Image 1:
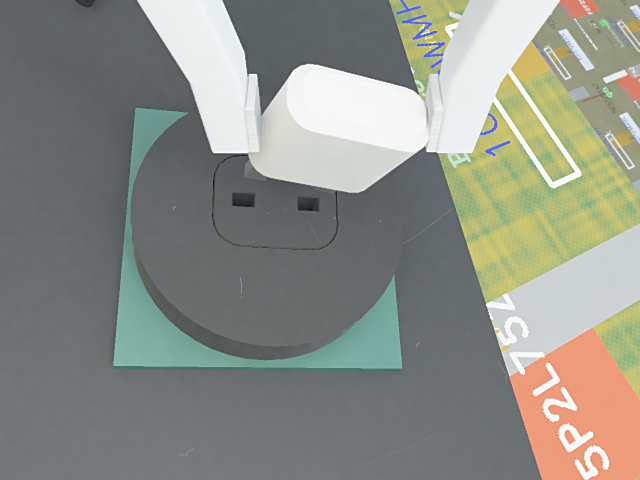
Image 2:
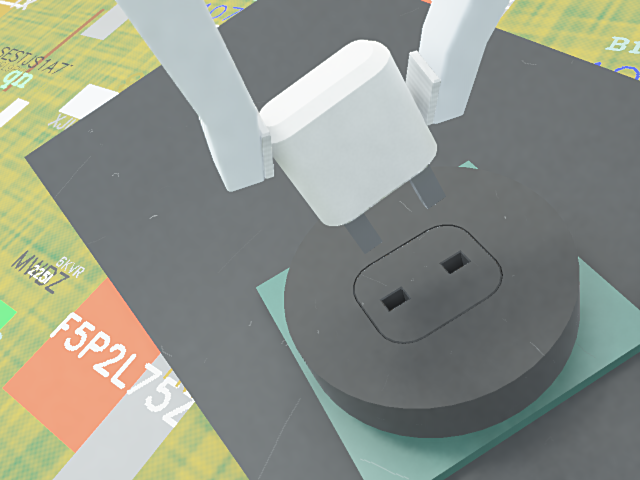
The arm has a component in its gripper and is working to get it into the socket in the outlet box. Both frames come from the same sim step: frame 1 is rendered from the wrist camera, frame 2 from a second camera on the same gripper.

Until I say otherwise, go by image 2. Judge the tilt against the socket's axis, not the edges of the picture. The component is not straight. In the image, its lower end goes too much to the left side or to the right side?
right

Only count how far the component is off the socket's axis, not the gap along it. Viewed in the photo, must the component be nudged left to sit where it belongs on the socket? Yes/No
No

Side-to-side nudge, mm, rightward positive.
1.3 mm

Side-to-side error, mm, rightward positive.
-1.3 mm

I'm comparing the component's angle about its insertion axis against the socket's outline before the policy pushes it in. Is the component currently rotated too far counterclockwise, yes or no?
No.

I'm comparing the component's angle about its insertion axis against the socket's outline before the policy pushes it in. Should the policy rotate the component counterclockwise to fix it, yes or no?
Yes.

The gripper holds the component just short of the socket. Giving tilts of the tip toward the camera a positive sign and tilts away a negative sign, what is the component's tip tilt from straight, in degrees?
+4°

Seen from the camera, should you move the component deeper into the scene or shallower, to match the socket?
Shallower

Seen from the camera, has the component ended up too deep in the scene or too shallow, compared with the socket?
Too deep
